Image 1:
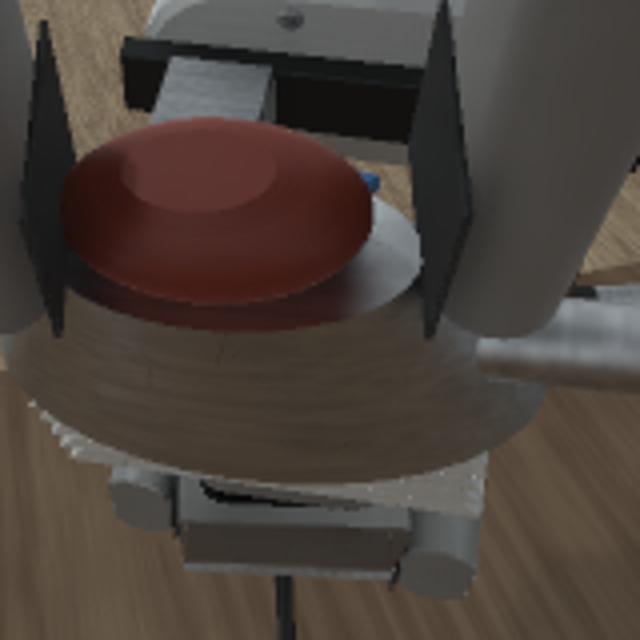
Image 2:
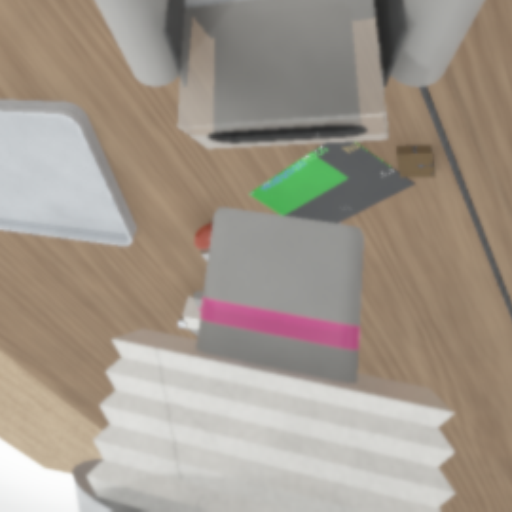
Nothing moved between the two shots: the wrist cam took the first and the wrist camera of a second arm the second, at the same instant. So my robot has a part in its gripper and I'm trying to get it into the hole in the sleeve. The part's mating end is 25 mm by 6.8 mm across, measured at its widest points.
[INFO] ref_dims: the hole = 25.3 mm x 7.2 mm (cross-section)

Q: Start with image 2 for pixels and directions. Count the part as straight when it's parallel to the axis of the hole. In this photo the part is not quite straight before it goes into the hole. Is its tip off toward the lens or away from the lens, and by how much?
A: Toward the lens, 1.8°
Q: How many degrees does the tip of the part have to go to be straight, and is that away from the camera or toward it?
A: 1.8°, away from the camera
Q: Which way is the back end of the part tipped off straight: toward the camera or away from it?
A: The back end is tipped away from the camera.
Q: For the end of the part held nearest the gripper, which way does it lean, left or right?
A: left
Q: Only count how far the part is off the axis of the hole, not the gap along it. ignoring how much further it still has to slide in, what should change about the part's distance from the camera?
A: make it closer
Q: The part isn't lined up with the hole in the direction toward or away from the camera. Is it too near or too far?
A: Too far
